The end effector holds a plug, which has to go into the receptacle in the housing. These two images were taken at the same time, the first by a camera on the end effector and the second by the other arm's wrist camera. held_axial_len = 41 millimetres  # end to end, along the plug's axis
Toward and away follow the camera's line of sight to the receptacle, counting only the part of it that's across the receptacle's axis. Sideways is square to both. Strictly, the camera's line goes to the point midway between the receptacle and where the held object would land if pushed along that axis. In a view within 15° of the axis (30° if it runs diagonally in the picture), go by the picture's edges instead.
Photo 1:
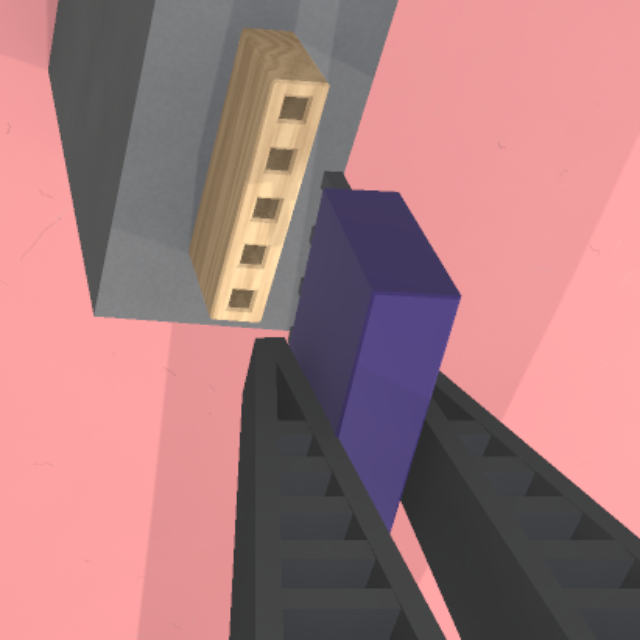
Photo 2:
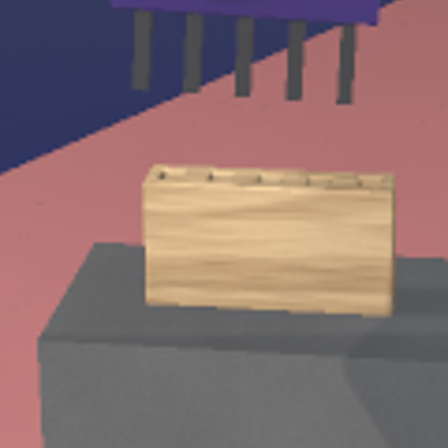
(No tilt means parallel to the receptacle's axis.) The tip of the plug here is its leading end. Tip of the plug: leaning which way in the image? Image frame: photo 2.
Left
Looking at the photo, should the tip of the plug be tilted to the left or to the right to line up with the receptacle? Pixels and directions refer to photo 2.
To the right.
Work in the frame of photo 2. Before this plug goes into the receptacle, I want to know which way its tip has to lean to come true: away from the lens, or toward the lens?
Away from the lens
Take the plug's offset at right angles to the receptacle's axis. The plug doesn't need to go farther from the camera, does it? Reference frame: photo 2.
Yes, it does.
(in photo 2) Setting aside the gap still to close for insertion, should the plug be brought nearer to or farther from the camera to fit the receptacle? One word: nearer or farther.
farther
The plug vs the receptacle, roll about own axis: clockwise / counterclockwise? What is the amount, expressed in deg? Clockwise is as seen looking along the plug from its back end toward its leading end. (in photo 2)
3.4° counterclockwise
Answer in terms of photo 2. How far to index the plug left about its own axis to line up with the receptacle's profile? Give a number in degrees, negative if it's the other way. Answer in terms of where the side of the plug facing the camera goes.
3.4
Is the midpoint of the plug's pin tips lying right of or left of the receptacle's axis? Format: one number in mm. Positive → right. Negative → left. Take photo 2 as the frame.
-4
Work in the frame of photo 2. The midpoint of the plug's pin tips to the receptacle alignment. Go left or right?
Right
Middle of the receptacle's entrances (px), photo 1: (266, 209)
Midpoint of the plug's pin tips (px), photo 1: (308, 285)
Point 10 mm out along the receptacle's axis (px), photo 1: (281, 242)
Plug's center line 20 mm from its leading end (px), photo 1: (336, 358)
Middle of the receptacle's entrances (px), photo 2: (270, 178)
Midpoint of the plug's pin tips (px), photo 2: (242, 95)
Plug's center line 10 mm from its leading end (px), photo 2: (245, 33)
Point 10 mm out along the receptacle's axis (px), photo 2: (269, 119)
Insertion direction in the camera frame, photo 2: [0.01, 0.97, 0.25]
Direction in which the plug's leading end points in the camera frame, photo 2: [-0.06, 0.98, 0.18]
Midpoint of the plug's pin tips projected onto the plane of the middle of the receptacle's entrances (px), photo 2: (243, 185)
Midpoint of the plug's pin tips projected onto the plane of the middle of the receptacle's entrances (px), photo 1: (283, 233)
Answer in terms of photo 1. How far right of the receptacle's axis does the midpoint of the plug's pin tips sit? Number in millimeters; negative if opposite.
1
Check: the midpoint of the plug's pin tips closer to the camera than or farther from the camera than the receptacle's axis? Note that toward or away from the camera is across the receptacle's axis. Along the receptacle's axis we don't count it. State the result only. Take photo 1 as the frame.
Farther
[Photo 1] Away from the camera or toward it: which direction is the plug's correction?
Toward the camera.
